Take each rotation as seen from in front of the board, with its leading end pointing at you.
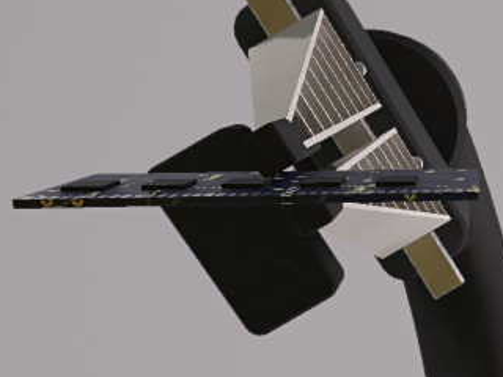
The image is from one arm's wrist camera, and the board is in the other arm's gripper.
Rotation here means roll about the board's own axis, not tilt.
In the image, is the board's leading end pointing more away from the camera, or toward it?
Toward
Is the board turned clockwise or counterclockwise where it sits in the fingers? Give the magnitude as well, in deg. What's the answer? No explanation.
Clockwise, 29.0°
